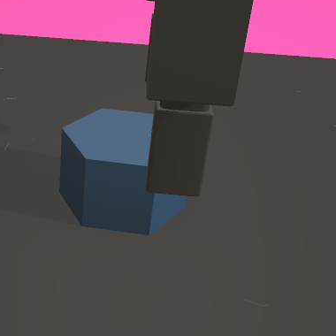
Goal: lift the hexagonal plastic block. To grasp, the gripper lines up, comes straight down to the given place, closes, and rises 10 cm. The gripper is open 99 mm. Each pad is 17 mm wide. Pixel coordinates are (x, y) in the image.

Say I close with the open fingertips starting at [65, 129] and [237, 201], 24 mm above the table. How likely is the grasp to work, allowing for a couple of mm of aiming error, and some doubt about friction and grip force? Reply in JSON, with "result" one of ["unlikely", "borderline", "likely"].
{"result": "likely"}
